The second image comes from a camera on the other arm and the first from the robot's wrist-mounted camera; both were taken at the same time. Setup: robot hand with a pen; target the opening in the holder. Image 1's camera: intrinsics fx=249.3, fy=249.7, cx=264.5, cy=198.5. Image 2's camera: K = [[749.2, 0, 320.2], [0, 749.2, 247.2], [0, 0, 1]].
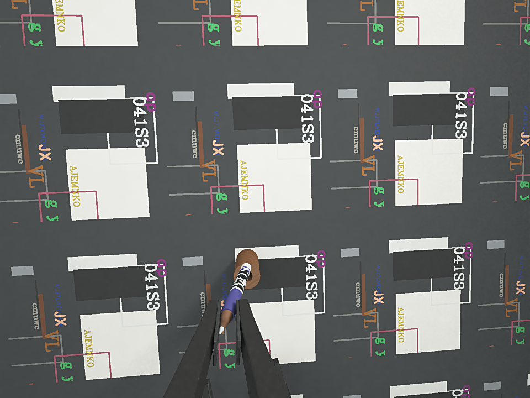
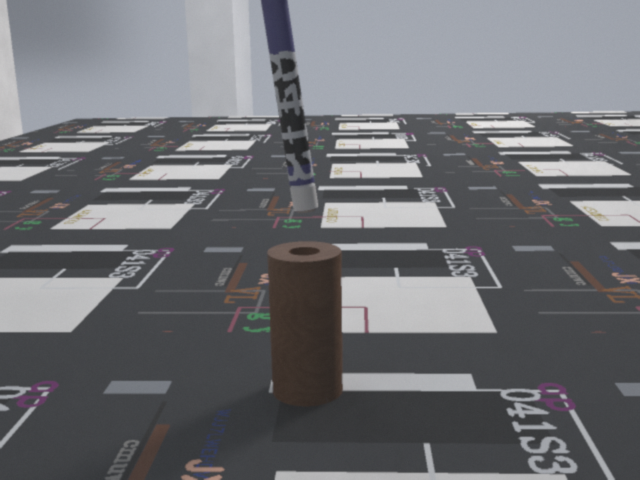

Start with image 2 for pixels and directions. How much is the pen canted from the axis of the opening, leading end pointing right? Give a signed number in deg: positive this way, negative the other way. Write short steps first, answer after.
Leading end at (306, 210)
50 mm back along its center line: (282, 55)
If it were straight, that would be at (302, 54)
The difference has a component of 20.2 px left
At about 3.2 px/mm, that's 20.2 / 3.2 = 6.3 mm
Its rear end leans asin(6.3 / 50) = 7° that way, so its leading end points right
=> 7
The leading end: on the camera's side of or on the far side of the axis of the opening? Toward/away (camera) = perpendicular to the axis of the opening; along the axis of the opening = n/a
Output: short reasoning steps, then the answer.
Image 2: leading end at (306, 210), opening at (304, 251)
Image 1: leading end at (246, 267), opening at (246, 276)
Let g be the gap along the axis, d the offset away from image 2's camera, and s the offset to the right in image 2
s ≈ 1.0 mm
In image 2 it looks 13.3 mm out along the axis: 0.96 g + 0.27 d = 13.3
In image 1 it looks -7.2 mm out along the axis: 0.35 g - 0.93 d - 0.12 s = -7.2
Solving: g = 10.6 mm, d = 11.6 mm
=> Far side
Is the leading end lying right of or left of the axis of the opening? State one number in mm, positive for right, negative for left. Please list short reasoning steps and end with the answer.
Leading end at (306, 210), opening at (304, 251)
Gap along the axis ≈ 10.5 mm
Pushed straight in, it lands at (307, 241)
Its miss has a component of 2.9 px right
Scale that way ≈ 3.07 px/mm
Offset = 2.9 / 3.07 = 0.9 mm
=> 0.9
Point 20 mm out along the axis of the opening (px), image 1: (246, 285)
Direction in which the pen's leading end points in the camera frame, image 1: [0.06, -0.06, 1.00]
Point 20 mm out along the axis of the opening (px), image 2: (302, 189)
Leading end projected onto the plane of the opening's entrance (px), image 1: (246, 263)
